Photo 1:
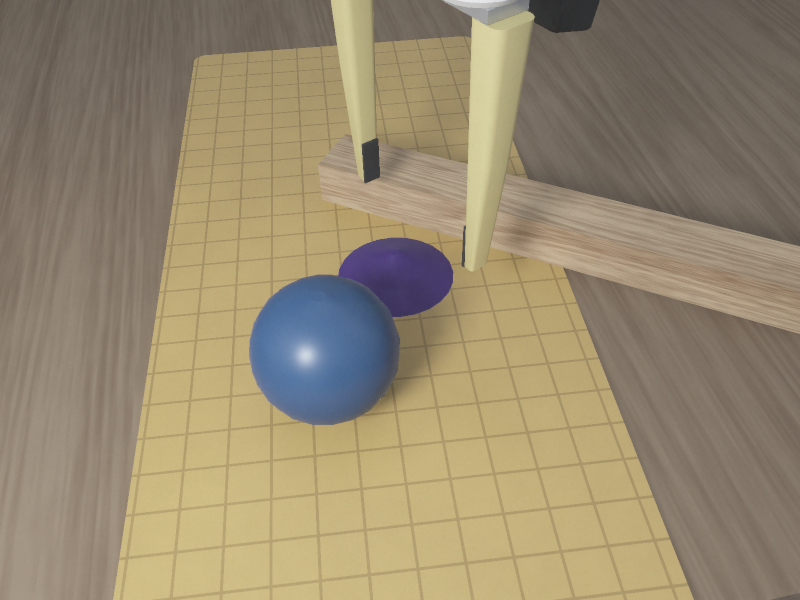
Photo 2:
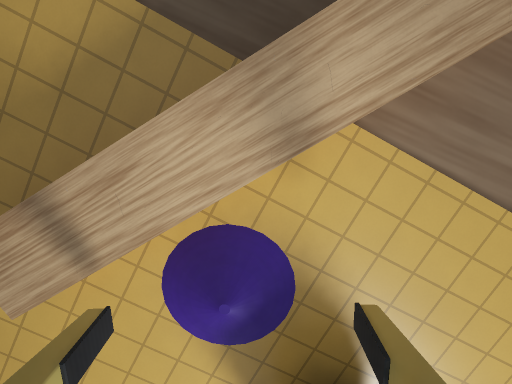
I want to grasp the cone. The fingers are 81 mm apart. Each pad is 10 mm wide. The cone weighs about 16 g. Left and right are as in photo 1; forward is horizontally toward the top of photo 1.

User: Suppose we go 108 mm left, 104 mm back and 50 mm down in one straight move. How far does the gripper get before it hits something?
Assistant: About 48 mm
